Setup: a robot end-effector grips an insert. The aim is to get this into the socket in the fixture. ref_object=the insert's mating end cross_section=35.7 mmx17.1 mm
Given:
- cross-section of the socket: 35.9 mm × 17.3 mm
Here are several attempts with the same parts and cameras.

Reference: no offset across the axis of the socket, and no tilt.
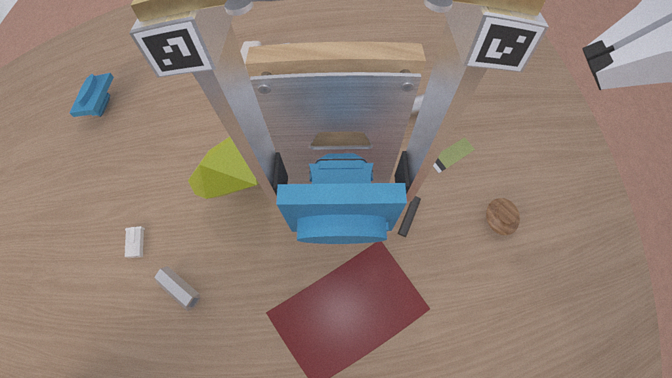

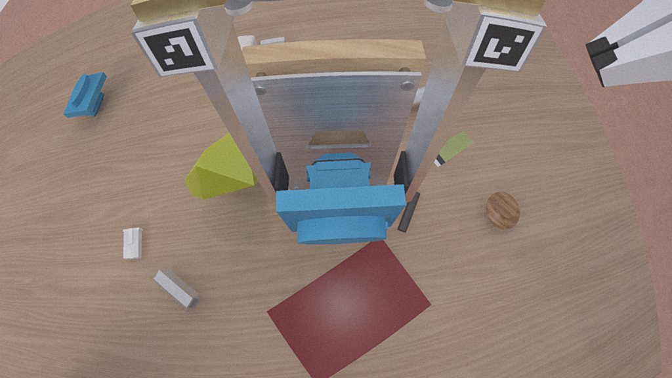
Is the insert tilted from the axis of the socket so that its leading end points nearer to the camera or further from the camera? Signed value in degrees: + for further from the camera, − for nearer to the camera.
-2
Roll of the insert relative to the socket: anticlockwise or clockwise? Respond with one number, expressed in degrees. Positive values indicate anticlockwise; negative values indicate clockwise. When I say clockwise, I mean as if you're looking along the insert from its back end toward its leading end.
0

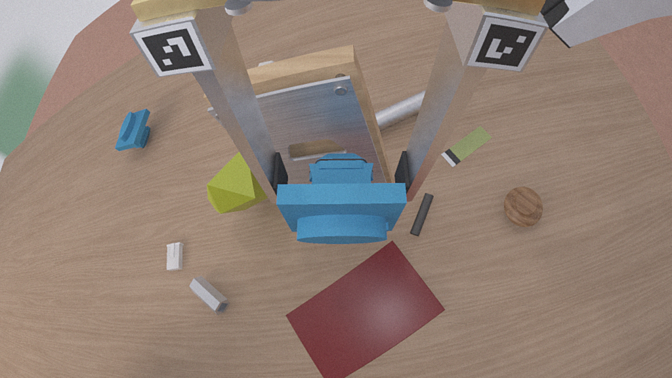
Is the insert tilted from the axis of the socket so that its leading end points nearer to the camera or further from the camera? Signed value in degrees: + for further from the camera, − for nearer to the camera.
-1
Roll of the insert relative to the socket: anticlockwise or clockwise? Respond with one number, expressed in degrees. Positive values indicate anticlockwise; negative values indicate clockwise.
-15

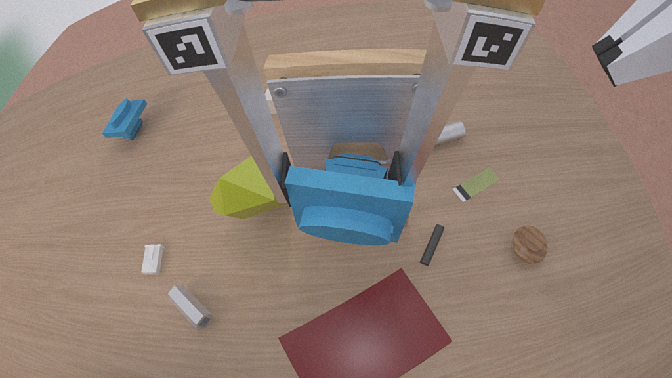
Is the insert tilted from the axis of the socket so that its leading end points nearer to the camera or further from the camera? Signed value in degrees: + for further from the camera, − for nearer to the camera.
0
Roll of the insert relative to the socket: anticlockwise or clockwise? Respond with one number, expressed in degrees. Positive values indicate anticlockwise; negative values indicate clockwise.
-5

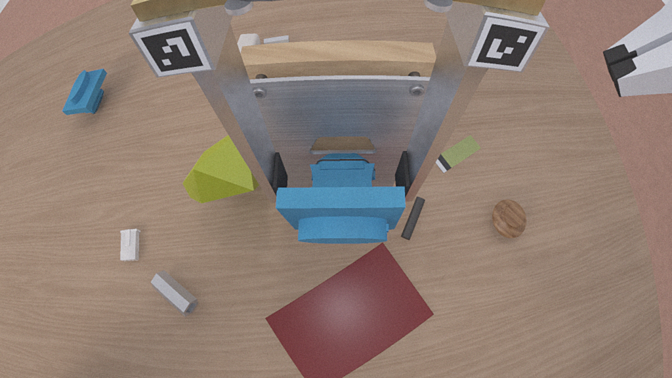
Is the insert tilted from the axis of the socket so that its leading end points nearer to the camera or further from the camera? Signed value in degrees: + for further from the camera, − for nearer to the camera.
-1
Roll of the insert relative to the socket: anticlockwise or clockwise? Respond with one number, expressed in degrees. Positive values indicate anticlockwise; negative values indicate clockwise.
+3

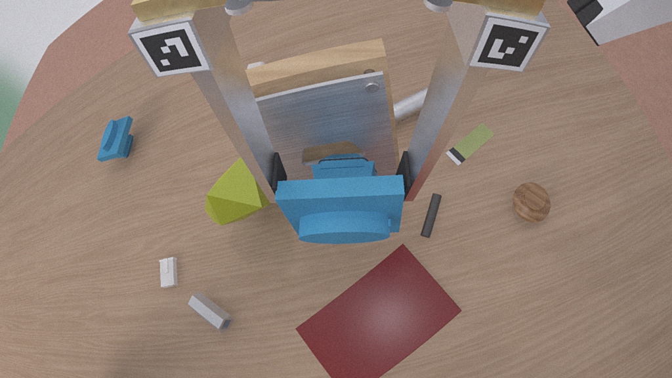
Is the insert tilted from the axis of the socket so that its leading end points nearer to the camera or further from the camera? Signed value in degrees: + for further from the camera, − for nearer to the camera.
+5
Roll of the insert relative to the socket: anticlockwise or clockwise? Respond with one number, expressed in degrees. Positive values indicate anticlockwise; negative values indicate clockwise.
-6

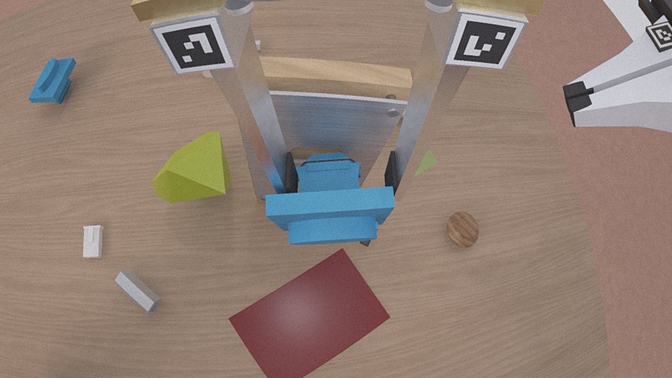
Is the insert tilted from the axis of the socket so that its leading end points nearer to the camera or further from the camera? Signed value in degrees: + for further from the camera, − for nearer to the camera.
-5
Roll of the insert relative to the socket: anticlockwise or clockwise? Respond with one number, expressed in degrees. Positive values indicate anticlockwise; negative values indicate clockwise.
+9

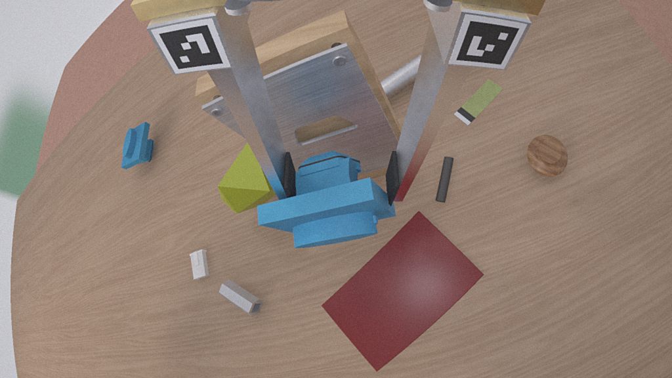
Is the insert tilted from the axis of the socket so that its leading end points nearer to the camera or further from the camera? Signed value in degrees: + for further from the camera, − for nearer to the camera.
-3
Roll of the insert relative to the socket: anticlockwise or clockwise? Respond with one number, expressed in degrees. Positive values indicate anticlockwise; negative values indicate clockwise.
0
